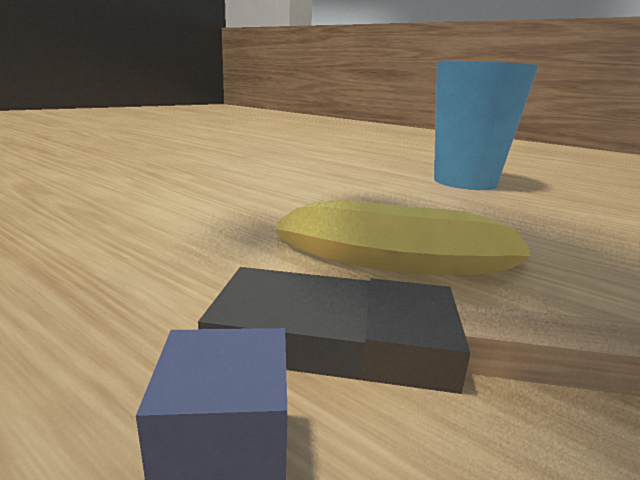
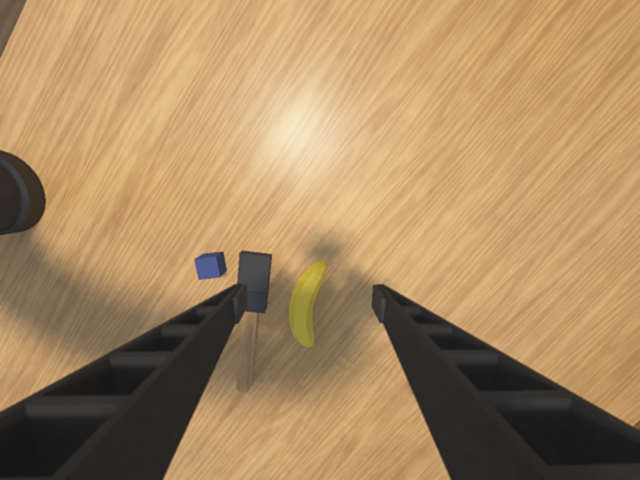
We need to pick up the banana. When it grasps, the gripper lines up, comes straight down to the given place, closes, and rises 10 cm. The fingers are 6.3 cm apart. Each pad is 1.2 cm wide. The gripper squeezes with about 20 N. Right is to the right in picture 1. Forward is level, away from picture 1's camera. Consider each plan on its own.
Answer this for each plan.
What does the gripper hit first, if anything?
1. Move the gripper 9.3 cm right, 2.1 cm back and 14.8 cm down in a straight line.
Nothing
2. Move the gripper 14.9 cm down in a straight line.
Nothing
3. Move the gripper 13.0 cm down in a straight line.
Nothing
